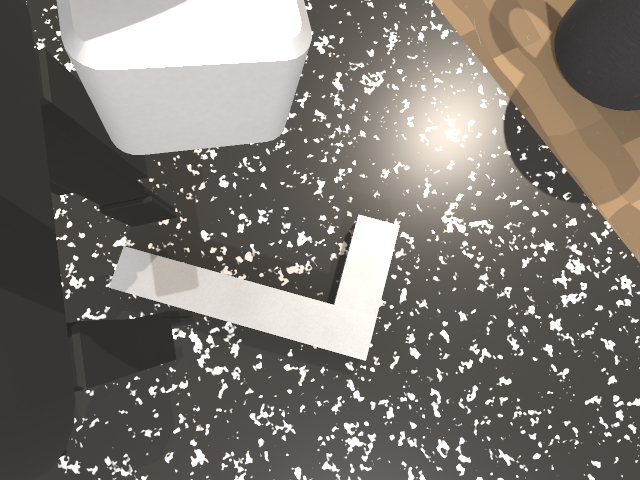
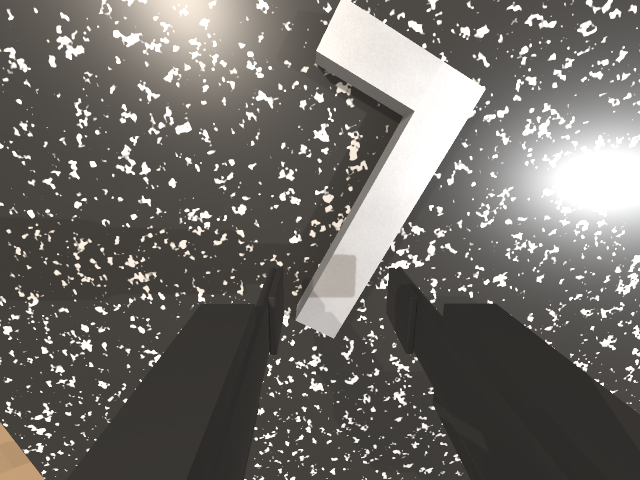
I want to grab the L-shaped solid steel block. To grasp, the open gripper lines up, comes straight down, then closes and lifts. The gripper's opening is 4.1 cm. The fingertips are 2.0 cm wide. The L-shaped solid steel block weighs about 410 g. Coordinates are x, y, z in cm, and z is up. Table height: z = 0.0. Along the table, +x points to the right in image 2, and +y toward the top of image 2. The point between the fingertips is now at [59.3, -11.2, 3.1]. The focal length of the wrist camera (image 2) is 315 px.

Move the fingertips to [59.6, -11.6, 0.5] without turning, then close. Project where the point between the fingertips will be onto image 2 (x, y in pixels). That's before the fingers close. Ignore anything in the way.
[337, 276]

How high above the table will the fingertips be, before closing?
0.5 cm

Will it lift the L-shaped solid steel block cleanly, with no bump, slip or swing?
Yes.

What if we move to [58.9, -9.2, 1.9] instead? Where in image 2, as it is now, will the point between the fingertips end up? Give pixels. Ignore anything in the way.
[325, 235]

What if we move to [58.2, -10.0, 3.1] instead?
[306, 263]

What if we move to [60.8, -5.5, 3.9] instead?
[386, 139]

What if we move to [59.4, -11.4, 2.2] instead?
[337, 286]

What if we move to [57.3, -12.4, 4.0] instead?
[283, 329]

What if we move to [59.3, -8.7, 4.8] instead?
[340, 241]

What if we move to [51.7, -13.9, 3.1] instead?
[149, 354]
